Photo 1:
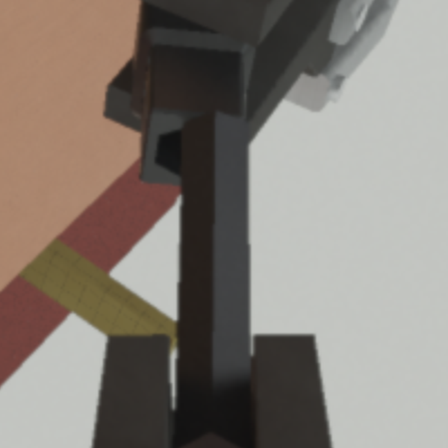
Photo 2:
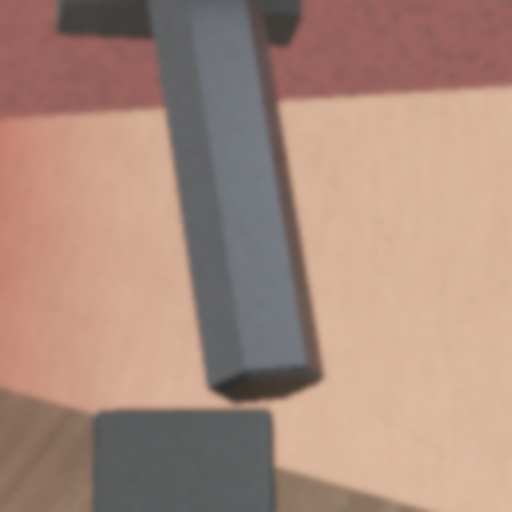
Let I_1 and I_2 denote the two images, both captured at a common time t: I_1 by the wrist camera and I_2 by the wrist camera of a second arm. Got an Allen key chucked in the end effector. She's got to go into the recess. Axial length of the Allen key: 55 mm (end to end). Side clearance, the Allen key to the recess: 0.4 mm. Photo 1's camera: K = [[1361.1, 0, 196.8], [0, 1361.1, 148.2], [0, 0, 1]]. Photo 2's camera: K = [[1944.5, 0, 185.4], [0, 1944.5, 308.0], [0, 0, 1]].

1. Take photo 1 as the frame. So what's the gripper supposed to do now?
Swing the Allen key's rear end 7 deg closer to the camera, pivoting on its tip. Twist it 8 deg clockwise, as seen from its rear end. Shift the Allen key 2.9 mm left and 5.8 mm farther from the camera. Then slide it straight in.
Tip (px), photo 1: x=215, y=130
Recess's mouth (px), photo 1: x=191, y=152
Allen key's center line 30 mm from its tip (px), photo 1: x=213, y=360
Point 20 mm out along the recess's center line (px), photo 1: x=190, y=282
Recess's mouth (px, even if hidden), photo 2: x=182, y=427
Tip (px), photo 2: x=267, y=389
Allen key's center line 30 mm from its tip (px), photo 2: x=207, y=19
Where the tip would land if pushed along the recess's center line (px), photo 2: x=268, y=418
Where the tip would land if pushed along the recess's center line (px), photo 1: x=215, y=117
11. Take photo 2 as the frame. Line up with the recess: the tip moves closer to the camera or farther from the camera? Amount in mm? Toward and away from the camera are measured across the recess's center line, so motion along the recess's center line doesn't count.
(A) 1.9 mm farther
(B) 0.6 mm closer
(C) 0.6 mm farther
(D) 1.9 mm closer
A
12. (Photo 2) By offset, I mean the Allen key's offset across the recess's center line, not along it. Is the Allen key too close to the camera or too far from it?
Too close
